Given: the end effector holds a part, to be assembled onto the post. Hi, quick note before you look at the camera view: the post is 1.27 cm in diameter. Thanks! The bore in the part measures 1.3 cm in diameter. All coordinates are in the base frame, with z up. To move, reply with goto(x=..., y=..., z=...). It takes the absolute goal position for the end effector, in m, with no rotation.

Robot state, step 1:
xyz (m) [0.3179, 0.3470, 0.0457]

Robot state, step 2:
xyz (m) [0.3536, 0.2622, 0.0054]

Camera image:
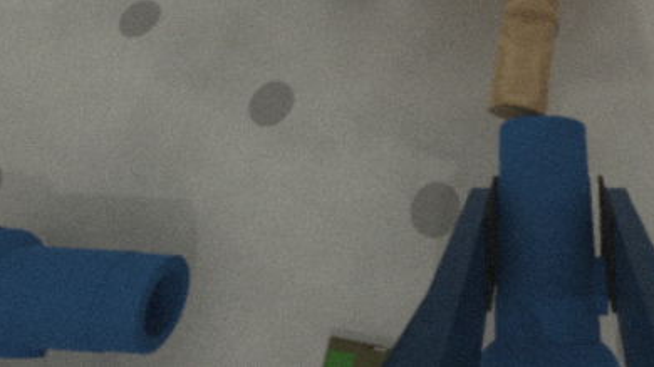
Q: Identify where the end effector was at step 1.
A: [0.3179, 0.3470, 0.0457]
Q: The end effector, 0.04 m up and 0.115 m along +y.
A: goto(x=0.3536, y=0.3772, z=0.0454)
